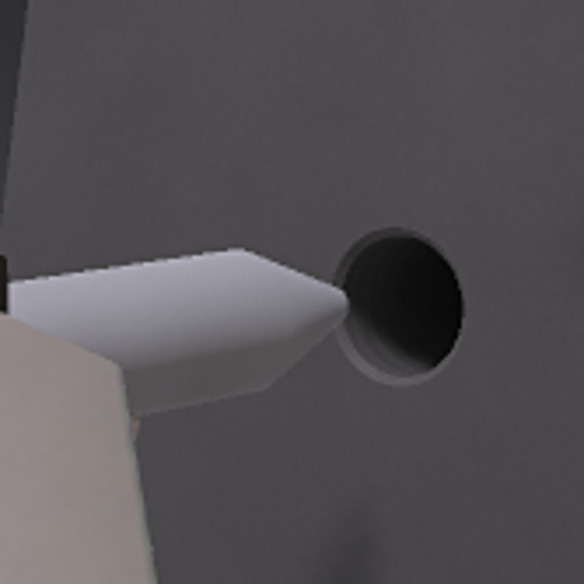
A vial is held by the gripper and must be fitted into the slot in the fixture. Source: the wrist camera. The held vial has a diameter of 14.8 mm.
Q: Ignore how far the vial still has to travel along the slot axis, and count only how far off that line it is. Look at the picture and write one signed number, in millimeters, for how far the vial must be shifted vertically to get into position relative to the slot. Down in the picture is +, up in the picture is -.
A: +1 mm
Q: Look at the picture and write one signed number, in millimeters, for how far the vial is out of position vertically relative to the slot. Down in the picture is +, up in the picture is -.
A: -1 mm
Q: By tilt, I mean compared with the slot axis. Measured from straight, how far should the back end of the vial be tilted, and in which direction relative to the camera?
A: 12.9°, toward the camera
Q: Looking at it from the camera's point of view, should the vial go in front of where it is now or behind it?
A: behind
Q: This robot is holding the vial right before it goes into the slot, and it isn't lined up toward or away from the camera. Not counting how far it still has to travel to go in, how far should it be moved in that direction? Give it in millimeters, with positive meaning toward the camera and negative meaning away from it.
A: -2 mm
